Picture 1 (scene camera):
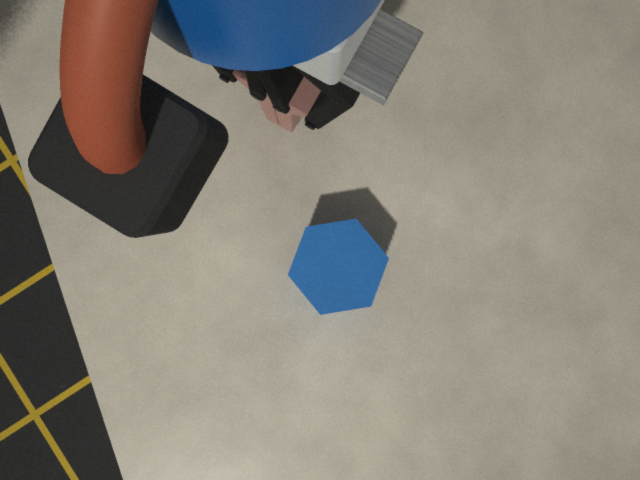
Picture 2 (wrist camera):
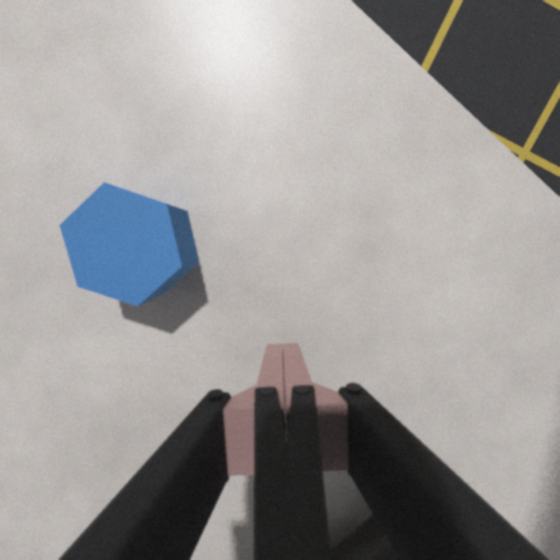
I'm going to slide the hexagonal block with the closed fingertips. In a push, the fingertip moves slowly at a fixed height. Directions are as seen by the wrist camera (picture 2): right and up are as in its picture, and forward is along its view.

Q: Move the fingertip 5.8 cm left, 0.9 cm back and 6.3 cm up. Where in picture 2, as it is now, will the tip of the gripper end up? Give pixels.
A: (147, 224)

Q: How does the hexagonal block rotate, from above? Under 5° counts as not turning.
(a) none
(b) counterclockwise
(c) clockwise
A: b

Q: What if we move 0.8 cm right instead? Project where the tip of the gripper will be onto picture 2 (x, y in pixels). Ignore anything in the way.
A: (300, 365)

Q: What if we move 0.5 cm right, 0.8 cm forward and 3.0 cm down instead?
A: (294, 422)

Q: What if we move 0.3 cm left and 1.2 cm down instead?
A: (277, 392)
